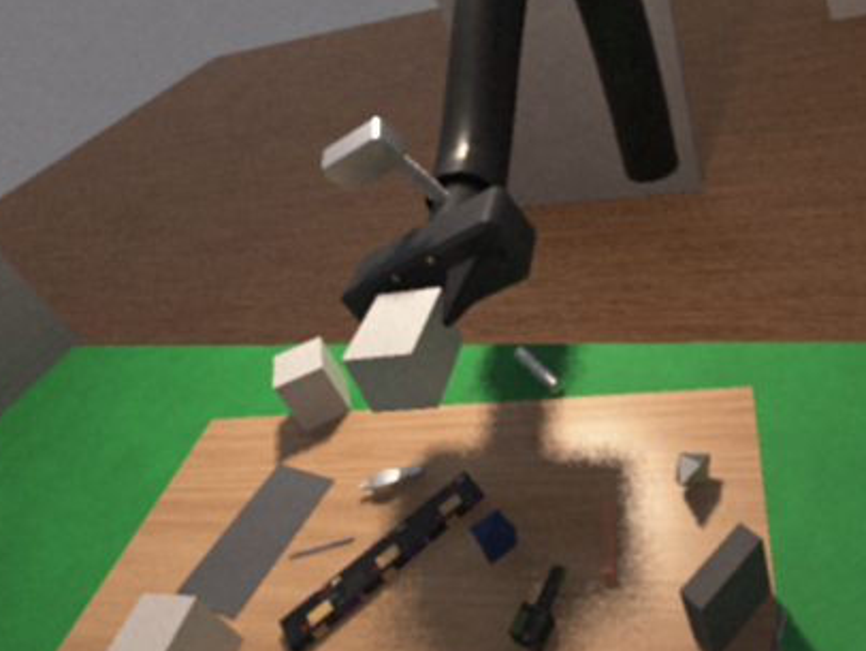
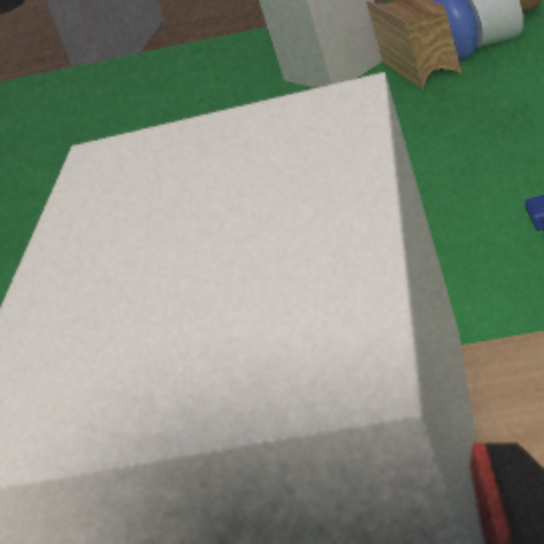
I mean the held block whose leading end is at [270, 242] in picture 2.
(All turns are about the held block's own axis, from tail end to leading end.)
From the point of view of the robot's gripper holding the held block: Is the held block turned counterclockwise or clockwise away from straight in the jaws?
counterclockwise

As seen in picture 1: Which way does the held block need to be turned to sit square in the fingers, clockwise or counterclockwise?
counterclockwise

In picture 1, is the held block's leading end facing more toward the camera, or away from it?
toward

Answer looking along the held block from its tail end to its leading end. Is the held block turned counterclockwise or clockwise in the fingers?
counterclockwise
